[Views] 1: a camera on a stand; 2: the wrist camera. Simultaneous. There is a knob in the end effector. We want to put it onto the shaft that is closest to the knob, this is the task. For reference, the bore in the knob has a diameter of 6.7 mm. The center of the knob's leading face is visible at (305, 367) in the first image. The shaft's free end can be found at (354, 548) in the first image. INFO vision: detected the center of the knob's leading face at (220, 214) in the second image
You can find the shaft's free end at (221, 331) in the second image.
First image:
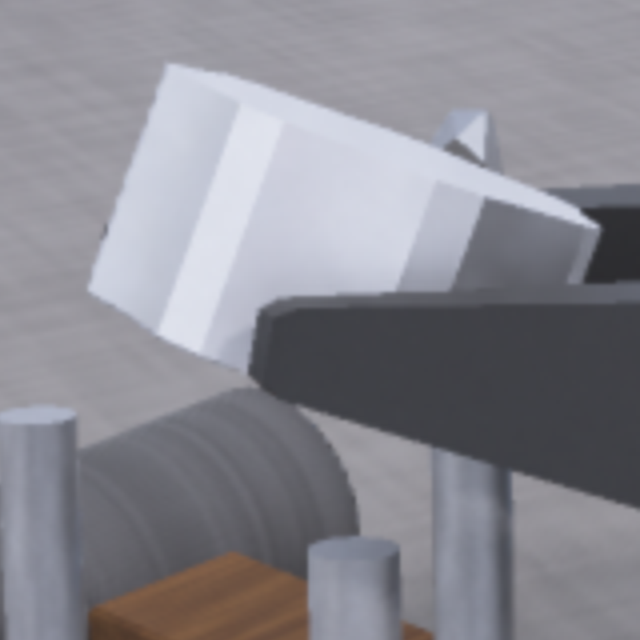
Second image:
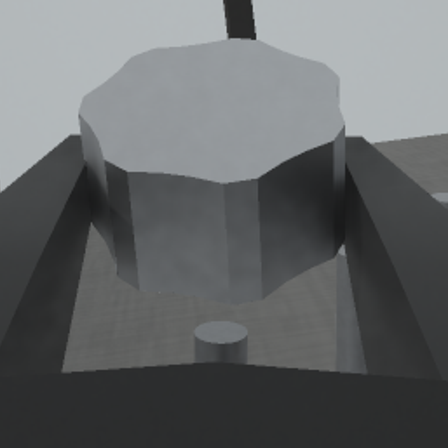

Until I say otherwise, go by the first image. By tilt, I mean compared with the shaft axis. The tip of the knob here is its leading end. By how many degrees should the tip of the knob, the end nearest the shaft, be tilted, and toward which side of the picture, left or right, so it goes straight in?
21° to the right

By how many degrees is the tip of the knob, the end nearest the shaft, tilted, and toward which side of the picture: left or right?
21° to the left

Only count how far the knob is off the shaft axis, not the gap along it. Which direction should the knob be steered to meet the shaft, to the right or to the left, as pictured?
It should be steered to the right.

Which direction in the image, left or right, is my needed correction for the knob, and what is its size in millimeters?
Right, 3.0 mm

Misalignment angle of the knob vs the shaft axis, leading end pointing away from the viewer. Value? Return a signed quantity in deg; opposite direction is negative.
-4

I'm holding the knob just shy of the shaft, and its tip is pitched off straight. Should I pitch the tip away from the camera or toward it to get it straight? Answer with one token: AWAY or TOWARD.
AWAY

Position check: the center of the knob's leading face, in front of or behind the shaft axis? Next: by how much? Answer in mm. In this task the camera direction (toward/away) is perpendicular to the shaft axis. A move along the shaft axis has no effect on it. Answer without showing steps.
In front, 1.2 mm

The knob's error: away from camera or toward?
Toward the camera.
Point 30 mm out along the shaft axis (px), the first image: (343, 113)
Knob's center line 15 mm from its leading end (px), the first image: (382, 158)
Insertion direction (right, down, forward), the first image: [0.00, 0.97, 0.23]
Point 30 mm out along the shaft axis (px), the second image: (222, 79)
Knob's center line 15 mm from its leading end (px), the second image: (214, 109)
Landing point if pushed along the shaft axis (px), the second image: (219, 320)
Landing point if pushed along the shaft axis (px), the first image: (310, 554)
